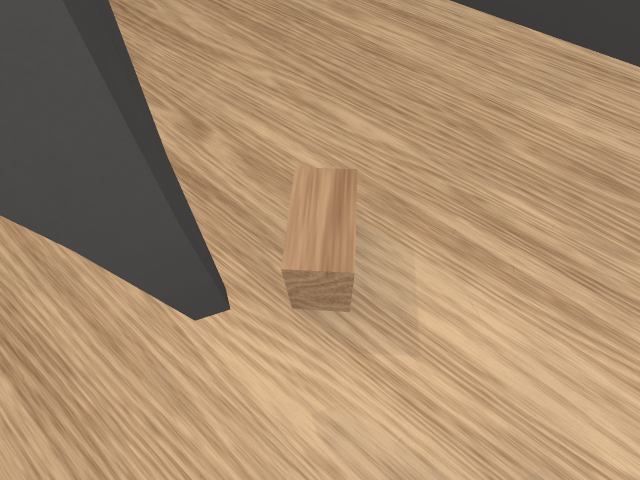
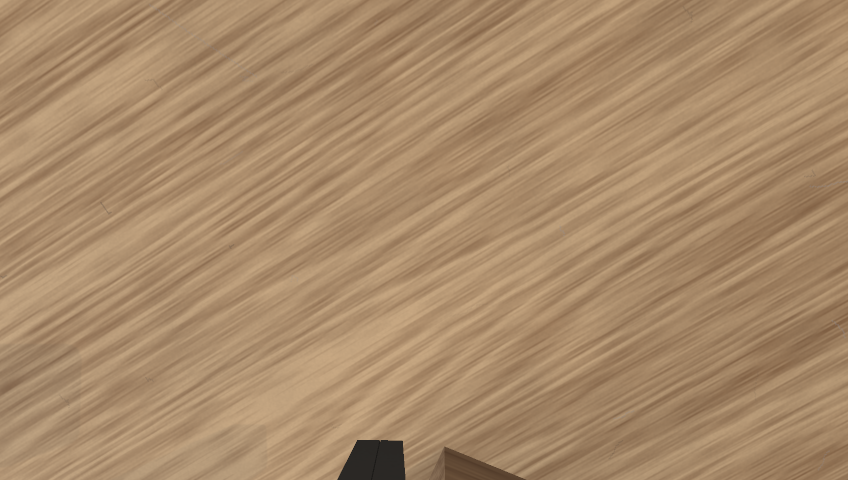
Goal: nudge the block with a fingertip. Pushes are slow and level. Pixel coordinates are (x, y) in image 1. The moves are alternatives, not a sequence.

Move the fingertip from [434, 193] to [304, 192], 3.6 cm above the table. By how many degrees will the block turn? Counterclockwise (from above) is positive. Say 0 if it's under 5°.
48

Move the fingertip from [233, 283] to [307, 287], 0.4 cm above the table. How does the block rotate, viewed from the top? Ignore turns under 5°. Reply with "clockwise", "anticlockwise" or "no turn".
anticlockwise

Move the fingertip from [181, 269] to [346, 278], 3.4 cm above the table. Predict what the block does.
It slides, and turns counterclockwise by about 50° (seen from above).

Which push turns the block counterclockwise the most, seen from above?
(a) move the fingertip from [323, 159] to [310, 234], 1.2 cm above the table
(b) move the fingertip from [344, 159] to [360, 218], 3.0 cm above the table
(a)
